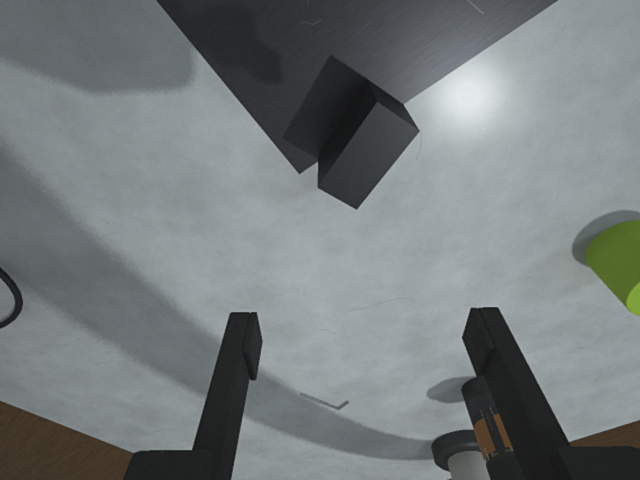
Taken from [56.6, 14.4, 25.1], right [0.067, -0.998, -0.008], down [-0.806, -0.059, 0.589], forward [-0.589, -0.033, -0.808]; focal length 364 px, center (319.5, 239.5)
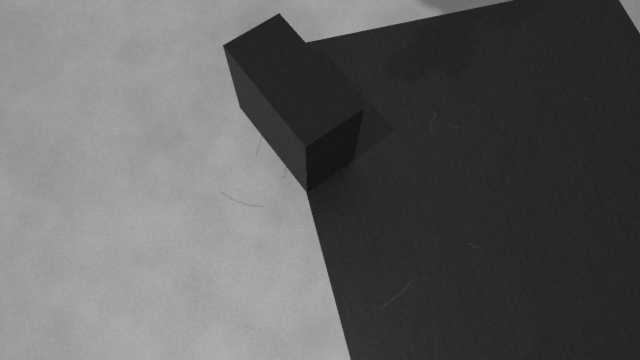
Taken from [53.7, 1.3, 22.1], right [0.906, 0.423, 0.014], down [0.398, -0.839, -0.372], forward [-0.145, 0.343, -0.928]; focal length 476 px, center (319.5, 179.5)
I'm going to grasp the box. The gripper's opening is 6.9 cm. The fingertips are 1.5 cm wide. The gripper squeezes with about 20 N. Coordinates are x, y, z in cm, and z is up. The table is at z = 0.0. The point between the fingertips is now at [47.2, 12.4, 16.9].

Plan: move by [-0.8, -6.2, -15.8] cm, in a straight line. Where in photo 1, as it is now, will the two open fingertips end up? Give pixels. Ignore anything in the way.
[379, 164] and [477, 161]

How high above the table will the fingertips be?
1.1 cm

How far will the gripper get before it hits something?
About 12.6 cm
